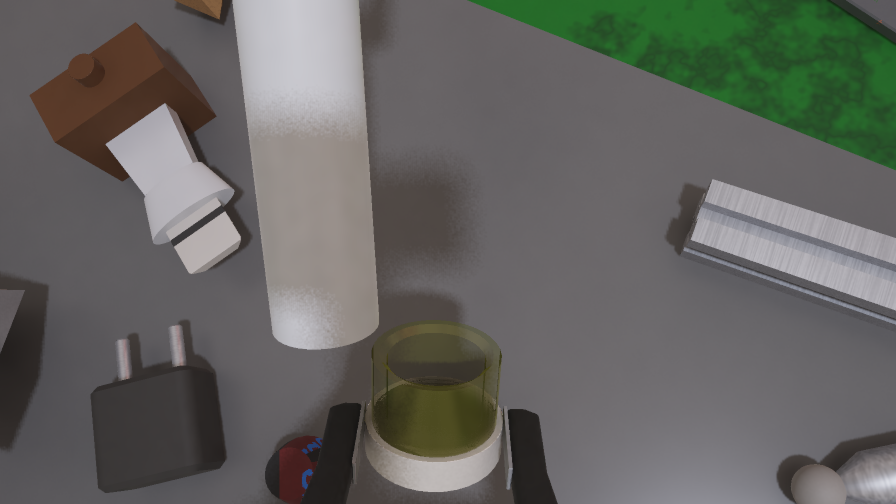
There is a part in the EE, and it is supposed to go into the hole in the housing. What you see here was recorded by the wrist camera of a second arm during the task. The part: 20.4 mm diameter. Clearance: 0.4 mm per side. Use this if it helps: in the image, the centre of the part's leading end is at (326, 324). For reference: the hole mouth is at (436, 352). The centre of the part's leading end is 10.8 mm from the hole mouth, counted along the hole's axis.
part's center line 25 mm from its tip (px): (314, 199)
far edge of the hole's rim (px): (433, 327)
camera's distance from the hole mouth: 15.0 cm
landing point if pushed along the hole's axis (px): (328, 371)
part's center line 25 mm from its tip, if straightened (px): (322, 203)
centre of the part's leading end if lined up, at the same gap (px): (438, 307)
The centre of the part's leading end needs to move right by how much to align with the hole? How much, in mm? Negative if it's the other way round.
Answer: +22.2
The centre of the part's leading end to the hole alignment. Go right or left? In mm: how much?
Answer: right, 22.2 mm
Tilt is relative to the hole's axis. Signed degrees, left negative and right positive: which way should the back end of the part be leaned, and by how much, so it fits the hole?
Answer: +3°
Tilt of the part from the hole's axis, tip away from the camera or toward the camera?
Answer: toward
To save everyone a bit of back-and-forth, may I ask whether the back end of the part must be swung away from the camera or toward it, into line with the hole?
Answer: Toward
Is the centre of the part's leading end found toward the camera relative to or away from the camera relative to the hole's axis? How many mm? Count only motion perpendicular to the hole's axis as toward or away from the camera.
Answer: toward, 6.7 mm
